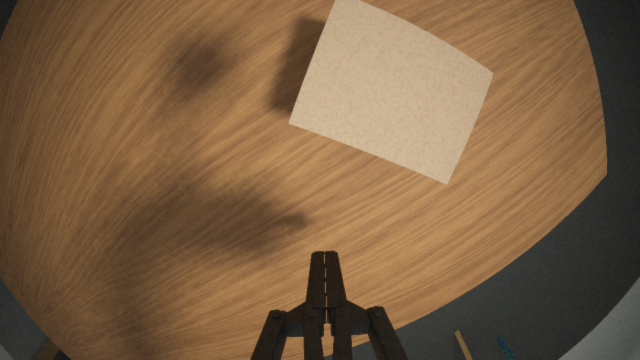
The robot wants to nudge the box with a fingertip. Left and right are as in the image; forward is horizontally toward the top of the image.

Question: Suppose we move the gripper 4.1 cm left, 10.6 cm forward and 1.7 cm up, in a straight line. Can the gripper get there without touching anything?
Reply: Yes.

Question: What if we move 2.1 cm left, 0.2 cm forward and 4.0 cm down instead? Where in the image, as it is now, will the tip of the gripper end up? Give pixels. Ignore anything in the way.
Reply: [295, 224]

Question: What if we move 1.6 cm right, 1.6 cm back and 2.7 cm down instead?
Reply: [346, 253]

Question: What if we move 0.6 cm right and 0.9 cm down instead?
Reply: [333, 250]

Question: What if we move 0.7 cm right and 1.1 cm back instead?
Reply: [336, 272]
